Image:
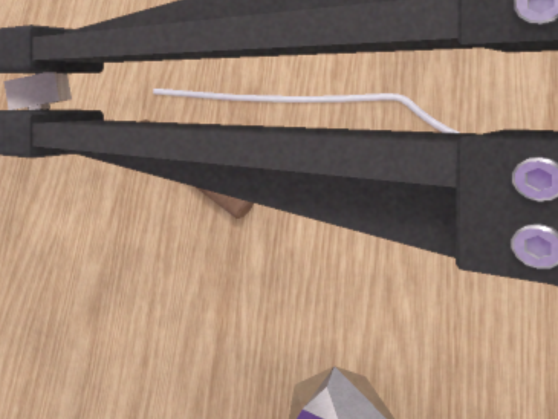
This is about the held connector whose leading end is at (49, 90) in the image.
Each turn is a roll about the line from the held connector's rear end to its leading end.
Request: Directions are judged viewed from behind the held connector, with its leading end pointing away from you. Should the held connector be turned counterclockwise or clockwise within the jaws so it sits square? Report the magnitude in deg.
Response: 11 degrees clockwise
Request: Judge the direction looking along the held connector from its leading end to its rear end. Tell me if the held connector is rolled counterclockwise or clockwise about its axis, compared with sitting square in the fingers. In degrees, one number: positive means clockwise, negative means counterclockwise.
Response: +11
